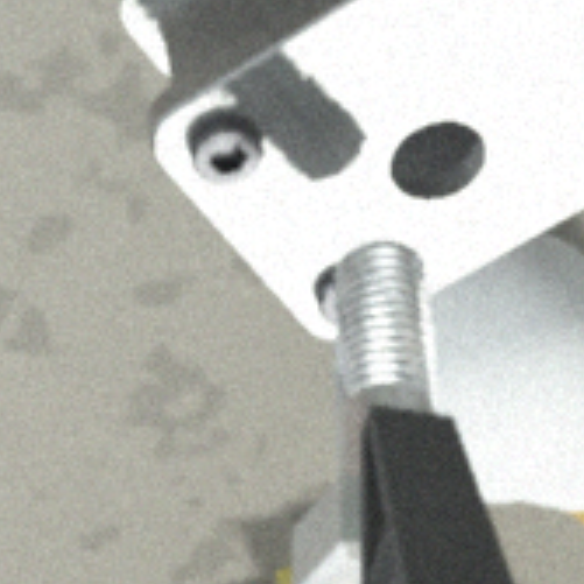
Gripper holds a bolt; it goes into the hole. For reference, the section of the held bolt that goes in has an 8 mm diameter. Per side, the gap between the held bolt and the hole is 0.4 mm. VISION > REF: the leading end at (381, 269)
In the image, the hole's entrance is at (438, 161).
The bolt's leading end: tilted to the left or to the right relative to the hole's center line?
right

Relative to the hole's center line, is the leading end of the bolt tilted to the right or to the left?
right

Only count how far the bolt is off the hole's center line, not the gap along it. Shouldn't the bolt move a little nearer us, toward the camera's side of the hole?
Yes

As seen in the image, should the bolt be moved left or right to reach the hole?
Right

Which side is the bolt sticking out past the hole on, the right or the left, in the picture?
left

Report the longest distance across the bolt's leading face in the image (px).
92 px

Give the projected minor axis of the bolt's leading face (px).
67 px

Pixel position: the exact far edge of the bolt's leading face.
(392, 301)

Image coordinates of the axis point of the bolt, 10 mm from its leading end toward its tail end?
(383, 357)

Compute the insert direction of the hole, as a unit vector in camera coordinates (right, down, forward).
[-0.18, -0.74, 0.64]

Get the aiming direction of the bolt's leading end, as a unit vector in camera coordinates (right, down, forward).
[0.00, -0.78, 0.63]

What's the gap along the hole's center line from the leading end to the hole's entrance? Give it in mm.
8.9 mm

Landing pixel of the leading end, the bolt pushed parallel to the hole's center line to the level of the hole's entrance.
(359, 201)
